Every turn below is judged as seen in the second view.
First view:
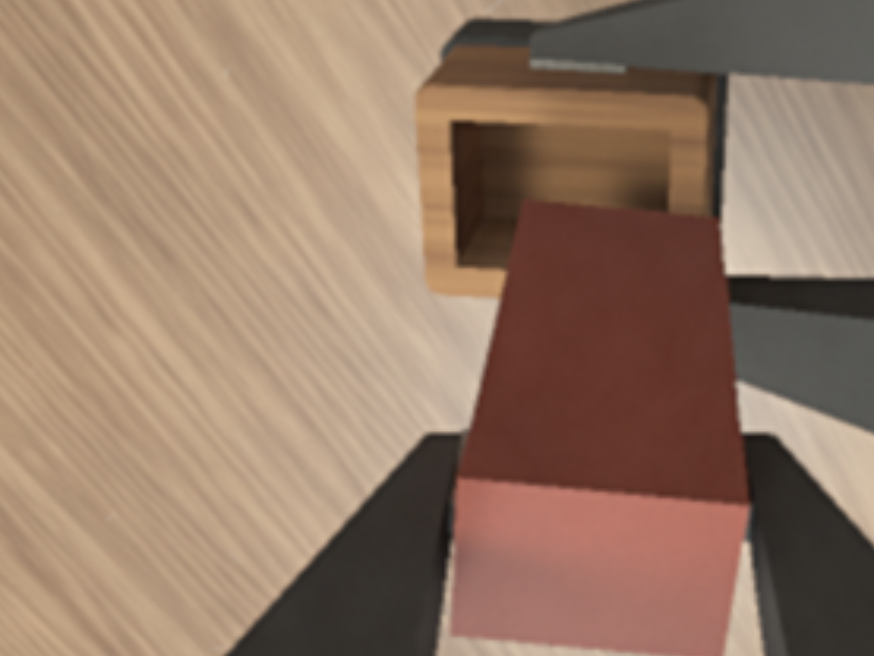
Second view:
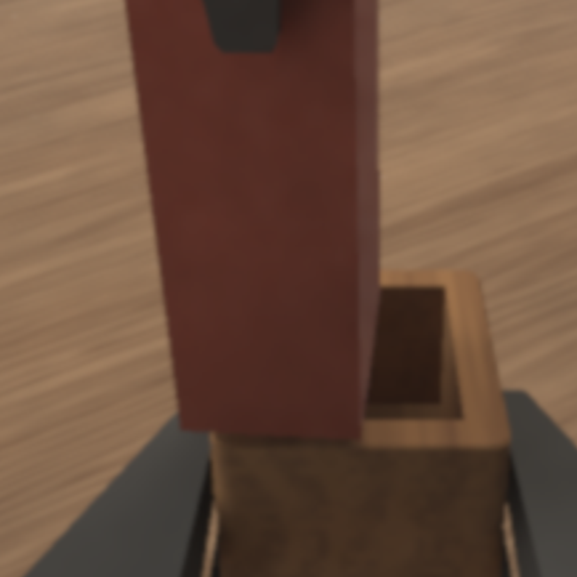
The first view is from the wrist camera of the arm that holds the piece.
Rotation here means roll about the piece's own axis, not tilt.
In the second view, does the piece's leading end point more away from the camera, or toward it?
away

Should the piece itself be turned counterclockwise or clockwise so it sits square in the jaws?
counterclockwise
